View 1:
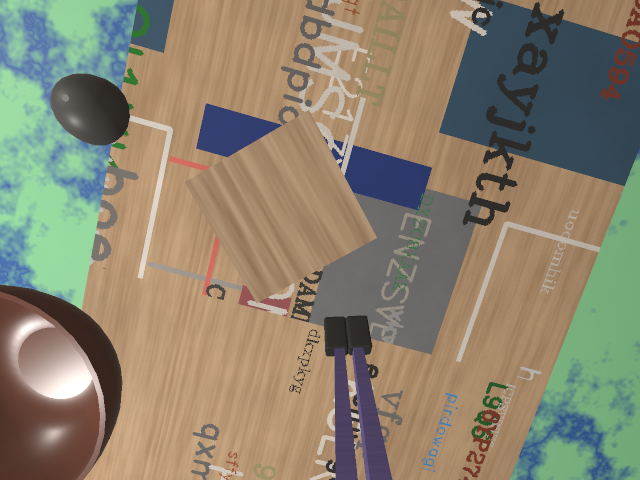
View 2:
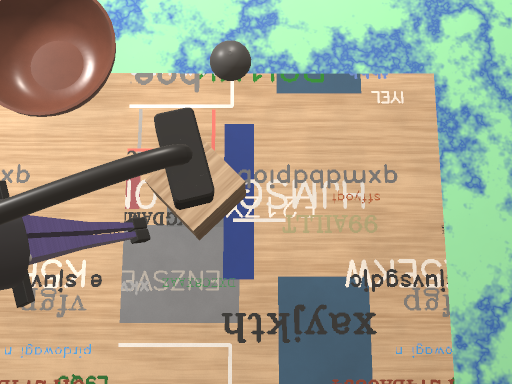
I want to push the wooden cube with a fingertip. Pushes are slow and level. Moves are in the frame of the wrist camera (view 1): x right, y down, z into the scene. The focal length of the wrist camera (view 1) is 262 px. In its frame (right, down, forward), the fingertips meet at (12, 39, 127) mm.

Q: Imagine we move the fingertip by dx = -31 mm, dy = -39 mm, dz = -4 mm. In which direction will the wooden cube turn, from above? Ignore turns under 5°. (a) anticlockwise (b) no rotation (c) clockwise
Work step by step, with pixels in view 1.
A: The push goes from (345, 320) to (279, 240).
In view 1, it goes mostly up.
The center of mass is at (289, 210). Projected to the push's height, it's at (283, 210).
The push's line passes left of the center of mass.
Pushing up, left of the center of mass, turns it clockwise.
Answer: c
